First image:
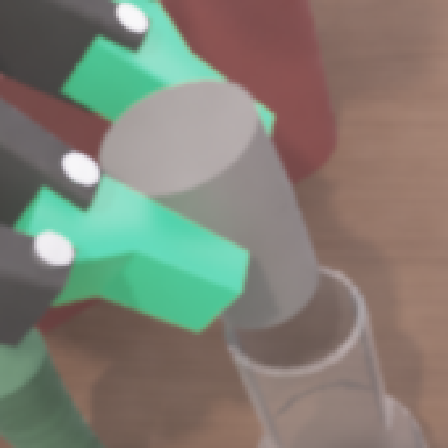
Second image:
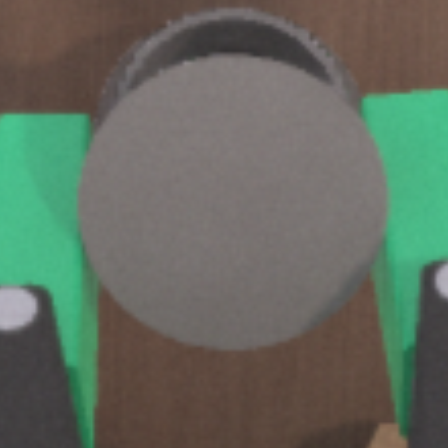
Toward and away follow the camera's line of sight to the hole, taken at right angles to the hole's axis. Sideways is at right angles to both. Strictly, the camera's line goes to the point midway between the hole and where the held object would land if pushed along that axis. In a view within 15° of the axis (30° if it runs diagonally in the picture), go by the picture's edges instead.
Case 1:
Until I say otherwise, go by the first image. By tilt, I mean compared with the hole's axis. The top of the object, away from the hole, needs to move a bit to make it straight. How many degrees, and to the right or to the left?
8° to the right
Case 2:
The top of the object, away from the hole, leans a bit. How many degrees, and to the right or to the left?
8° to the left
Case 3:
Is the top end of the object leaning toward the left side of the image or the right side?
Left side
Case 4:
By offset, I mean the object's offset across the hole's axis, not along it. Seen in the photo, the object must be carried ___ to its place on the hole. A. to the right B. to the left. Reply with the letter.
A
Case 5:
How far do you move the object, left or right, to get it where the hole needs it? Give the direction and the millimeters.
3.2 mm right
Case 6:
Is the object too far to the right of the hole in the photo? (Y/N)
N
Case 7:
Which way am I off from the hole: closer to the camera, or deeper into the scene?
Deeper into the scene.
